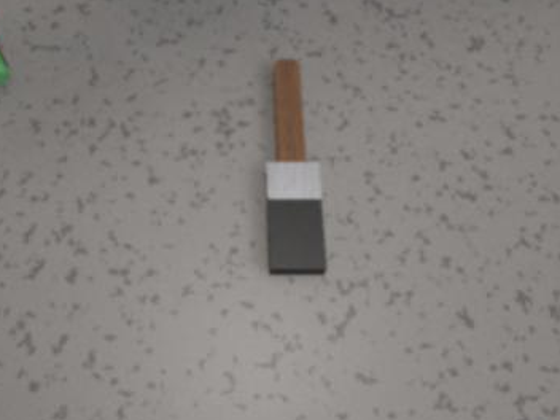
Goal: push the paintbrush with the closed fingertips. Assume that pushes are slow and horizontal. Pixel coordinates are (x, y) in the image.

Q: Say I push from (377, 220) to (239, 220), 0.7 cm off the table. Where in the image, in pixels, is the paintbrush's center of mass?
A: (291, 171)

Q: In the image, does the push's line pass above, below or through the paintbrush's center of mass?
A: Below it

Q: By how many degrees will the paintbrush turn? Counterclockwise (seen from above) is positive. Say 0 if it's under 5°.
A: -37
